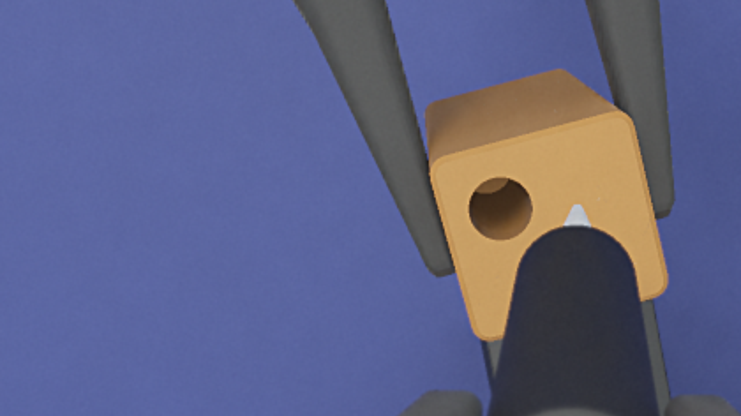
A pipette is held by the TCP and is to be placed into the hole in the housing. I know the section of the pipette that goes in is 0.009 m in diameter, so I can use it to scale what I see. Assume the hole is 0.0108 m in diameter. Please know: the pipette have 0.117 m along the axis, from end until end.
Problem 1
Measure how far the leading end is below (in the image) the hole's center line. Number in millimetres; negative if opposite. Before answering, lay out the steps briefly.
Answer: Leading end at [577, 209], hole at [500, 209]
Gap along the axis ≈ 19.0 mm
Pushed straight in, it lands at [564, 189]
Its miss has a component of 18.2 px up in the image
Scale that way ≈ 5.89 px/mm
Offset = 18.2 / 5.89 = 3.1 mm
So: -3.1
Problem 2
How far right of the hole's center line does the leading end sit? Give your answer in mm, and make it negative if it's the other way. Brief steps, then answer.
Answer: Leading end at [577, 209], hole at [500, 209]
Gap along the axis ≈ 19.0 mm
Pushed straight in, it lands at [564, 189]
Its miss has a component of 63.6 px right
Scale that way ≈ 5.9 px/mm
Offset = 63.6 / 5.9 = 10.8 mm
So: 10.8
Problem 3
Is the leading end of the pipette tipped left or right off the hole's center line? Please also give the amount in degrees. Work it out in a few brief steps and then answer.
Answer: Leading end at [577, 209]
50 mm back along its center line: [575, 287]
If it were straight, that would be at [626, 284]
The difference has a component of 50.5 px left
At about 8.26 px/mm, that's 50.5 / 8.26 = 6.1 mm
Its back end leans asin(6.1 / 50) = 7° that way, so its leading end points right
So: Right, 7°
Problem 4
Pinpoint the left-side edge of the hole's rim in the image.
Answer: [468, 209]
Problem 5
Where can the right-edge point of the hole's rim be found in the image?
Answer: [532, 208]
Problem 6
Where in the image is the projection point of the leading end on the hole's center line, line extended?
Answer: [508, 231]
